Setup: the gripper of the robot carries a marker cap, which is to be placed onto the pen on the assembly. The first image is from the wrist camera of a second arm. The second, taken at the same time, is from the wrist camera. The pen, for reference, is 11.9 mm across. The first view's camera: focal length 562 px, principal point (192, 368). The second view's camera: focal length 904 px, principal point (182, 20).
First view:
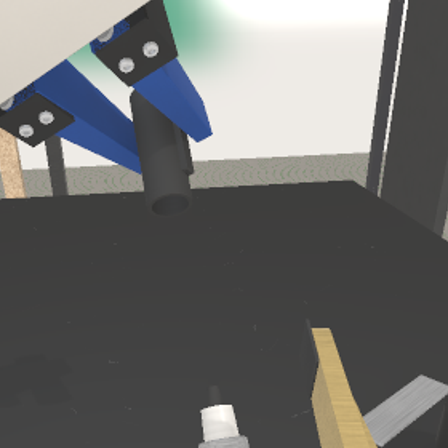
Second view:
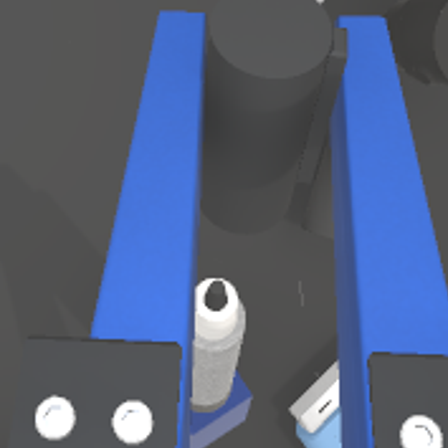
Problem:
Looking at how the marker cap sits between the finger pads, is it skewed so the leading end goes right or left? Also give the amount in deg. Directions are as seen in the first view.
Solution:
3 degrees left
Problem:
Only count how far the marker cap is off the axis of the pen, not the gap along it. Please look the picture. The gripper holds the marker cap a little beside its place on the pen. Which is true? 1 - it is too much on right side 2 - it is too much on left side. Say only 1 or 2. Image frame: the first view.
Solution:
2
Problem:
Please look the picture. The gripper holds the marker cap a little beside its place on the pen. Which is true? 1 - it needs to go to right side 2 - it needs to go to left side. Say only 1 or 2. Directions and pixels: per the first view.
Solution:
1
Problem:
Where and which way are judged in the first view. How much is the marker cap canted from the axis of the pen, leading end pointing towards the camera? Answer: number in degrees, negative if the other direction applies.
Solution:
0
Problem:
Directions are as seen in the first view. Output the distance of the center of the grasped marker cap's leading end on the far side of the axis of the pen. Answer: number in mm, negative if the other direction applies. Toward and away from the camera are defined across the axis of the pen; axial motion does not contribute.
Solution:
-9
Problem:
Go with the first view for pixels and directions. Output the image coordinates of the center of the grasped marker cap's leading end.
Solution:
(170, 205)
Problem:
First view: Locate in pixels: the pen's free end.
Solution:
(212, 387)
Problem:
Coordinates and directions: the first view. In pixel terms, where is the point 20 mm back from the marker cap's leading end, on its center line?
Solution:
(161, 156)
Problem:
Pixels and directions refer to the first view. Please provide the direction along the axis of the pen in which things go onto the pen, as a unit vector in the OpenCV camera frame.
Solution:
[0.17, 0.96, -0.23]
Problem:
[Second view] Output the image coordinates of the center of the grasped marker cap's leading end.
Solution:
(242, 191)
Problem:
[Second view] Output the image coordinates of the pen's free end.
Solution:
(217, 287)
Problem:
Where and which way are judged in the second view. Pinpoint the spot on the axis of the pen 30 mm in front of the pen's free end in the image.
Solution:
(226, 229)
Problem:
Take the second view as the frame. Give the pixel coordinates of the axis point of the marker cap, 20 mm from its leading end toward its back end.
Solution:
(253, 129)
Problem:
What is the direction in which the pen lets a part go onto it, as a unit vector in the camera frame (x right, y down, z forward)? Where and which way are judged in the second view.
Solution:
[-0.03, 0.63, 0.78]
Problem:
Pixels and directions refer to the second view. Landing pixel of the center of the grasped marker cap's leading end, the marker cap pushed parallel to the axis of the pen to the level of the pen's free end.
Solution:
(219, 328)
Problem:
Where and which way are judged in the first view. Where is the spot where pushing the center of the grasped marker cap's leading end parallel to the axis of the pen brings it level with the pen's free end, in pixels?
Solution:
(201, 383)
